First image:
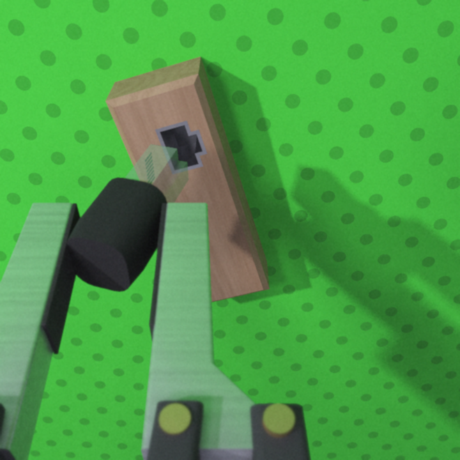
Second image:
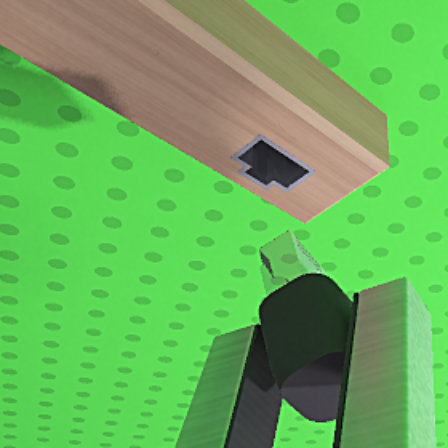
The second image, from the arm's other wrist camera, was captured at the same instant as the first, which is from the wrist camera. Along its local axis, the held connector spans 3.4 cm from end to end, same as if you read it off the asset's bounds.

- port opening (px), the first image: [179, 148]
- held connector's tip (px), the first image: [166, 166]
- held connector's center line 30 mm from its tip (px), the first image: [107, 251]
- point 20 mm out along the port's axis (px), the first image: [173, 183]
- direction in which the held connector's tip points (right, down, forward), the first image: [0.32, -0.64, 0.70]
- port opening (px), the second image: [274, 164]
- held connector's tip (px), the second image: [292, 258]
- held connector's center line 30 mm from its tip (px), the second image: [324, 370]
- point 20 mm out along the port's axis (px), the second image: [271, 247]
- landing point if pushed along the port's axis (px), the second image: [293, 177]
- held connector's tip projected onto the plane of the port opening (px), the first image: [173, 131]
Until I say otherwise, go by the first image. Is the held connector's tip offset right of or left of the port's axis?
left
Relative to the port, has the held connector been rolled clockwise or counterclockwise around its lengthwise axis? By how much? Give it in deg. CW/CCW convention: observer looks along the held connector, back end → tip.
clockwise, 17 degrees
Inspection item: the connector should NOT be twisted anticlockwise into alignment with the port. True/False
False
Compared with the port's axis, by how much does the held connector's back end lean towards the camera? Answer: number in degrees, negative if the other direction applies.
-13
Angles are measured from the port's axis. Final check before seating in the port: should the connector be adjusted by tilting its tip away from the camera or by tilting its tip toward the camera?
It should be adjusted by tilting its tip 13° away from the camera.
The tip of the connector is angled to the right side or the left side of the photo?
It is angled to the right side.
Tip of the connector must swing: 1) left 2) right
1
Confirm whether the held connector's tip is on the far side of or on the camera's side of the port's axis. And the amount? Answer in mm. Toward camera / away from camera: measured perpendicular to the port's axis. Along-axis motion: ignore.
camera's side, 4.3 mm
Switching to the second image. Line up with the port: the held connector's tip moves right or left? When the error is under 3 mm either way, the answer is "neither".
left
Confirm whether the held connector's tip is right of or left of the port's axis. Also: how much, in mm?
right, 3.8 mm
